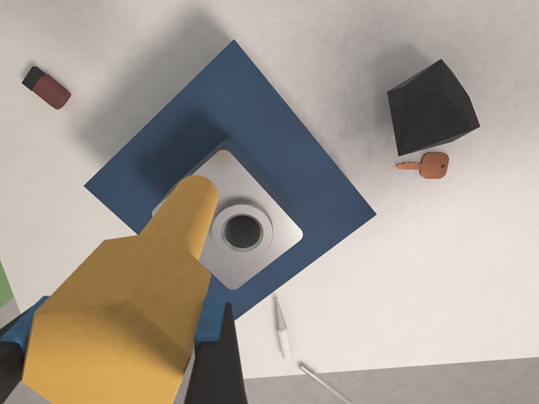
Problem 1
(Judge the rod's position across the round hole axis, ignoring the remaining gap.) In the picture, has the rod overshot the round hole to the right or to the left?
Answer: It has overshot to the left.

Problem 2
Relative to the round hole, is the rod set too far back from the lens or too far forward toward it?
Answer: Too far forward toward the lens, 34 mm.
